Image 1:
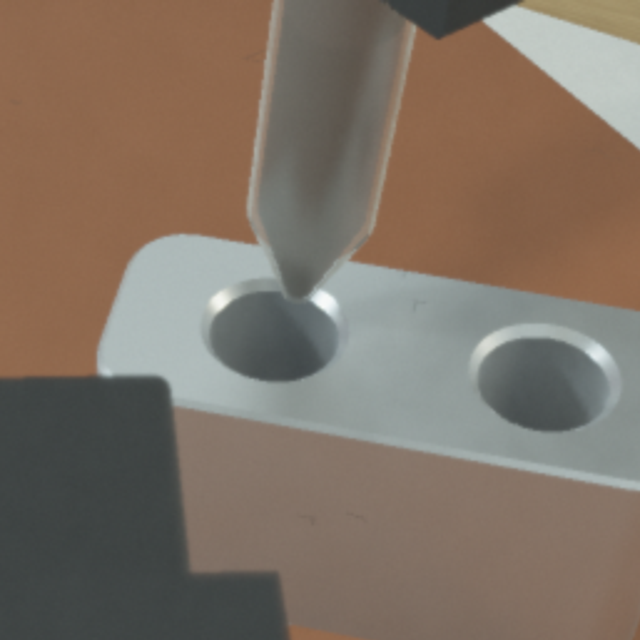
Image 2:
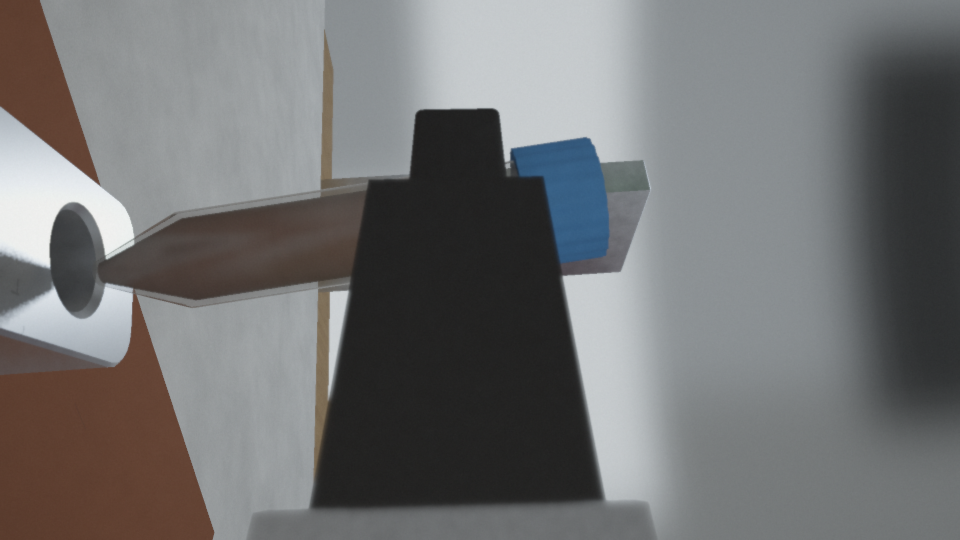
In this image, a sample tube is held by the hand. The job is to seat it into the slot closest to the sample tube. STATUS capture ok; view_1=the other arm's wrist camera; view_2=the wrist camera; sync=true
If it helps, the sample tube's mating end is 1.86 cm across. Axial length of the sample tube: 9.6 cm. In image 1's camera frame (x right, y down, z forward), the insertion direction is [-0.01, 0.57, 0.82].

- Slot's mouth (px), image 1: (274, 328)
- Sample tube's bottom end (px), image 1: (297, 292)
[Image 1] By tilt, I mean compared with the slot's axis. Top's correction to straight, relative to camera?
5° away from the camera.
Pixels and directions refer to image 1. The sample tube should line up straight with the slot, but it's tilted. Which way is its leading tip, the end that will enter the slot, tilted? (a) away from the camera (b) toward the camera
a
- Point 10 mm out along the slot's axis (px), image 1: (279, 279)
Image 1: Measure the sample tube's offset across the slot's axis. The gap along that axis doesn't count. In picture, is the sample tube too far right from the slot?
Yes
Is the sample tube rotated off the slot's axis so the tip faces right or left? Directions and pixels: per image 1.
Left
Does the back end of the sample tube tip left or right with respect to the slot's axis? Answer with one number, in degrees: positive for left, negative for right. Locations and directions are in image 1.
-2
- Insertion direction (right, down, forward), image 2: [-1.00, 0.07, -0.05]
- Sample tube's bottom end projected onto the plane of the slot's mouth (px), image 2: (72, 275)
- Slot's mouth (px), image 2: (80, 260)
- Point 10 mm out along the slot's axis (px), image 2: (132, 256)
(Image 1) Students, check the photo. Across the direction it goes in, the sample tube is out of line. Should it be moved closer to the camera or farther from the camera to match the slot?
Closer
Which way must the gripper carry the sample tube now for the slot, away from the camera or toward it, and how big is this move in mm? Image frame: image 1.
Toward the camera, 3 mm.
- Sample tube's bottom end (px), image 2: (98, 273)
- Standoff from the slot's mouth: 5 mm
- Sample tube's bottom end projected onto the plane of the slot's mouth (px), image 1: (295, 315)
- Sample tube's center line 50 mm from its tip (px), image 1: (343, 24)
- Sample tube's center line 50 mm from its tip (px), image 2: (359, 233)
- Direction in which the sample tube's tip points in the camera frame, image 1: [-0.04, 0.50, 0.87]
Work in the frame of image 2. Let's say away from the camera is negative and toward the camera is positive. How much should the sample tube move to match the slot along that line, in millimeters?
-3 mm
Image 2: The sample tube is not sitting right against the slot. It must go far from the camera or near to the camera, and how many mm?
Far from the camera, by 3 mm.
